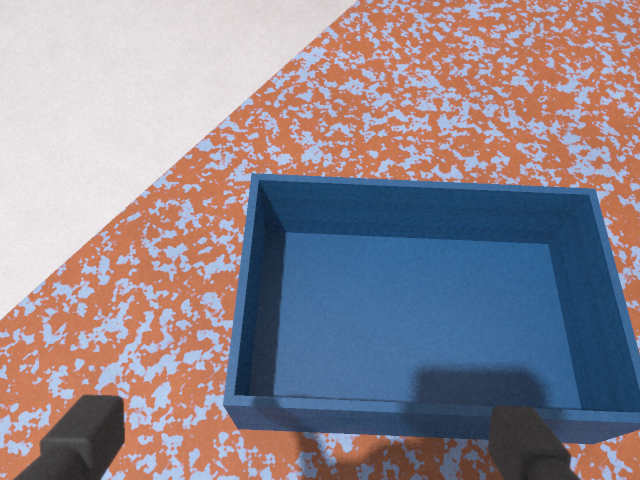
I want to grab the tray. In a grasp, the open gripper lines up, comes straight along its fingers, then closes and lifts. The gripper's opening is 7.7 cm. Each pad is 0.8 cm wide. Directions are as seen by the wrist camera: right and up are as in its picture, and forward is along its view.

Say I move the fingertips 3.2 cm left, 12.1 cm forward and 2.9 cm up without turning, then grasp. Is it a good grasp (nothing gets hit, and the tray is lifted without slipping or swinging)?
No

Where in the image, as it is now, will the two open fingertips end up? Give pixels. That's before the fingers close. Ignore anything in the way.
(153, 259) and (328, 264)

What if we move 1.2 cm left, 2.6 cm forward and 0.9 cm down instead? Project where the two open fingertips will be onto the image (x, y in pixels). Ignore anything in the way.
(114, 420) and (410, 428)

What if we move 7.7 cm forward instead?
(204, 346) and (420, 352)

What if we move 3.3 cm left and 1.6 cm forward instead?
(13, 397) and (333, 406)

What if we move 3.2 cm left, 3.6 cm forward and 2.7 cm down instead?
(57, 472) and (333, 479)
